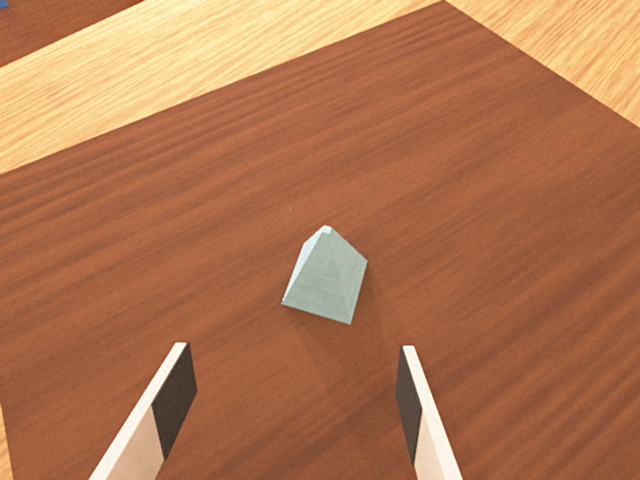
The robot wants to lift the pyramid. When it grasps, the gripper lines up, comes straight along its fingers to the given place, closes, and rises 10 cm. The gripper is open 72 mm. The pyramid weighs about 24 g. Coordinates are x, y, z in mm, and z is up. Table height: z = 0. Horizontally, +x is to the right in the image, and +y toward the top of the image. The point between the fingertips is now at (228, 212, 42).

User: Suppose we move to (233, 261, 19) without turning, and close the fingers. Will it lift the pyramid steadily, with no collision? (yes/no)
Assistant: yes

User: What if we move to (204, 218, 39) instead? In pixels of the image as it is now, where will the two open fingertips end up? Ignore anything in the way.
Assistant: (135, 350) and (328, 353)
